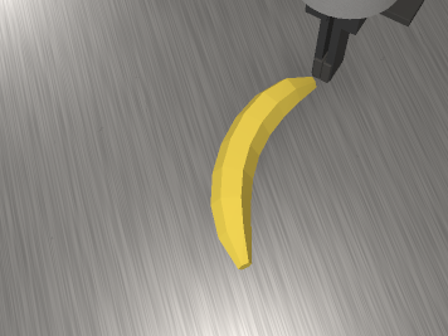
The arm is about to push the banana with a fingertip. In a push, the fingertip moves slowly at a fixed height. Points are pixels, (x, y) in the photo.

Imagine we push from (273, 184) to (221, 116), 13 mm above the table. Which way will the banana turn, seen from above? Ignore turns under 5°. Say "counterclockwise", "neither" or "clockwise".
clockwise
